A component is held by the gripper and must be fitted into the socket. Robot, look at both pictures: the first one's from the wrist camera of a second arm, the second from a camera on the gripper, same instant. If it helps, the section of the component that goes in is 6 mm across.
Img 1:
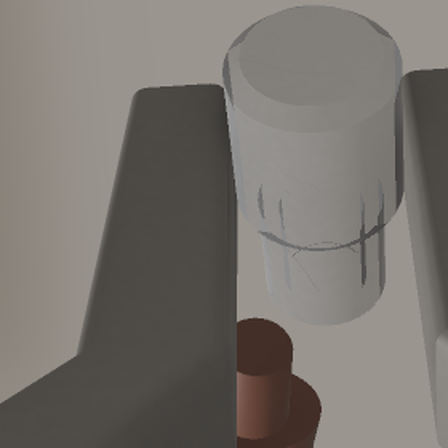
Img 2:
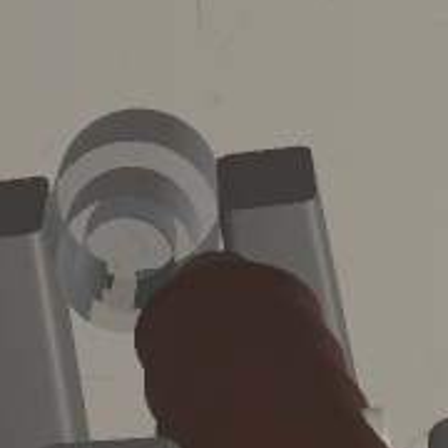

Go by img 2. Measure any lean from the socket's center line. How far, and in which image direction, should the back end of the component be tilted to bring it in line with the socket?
5.6° to the left

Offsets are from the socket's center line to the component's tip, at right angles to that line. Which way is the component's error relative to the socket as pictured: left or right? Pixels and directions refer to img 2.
Right

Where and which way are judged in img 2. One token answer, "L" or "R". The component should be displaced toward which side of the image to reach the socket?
L
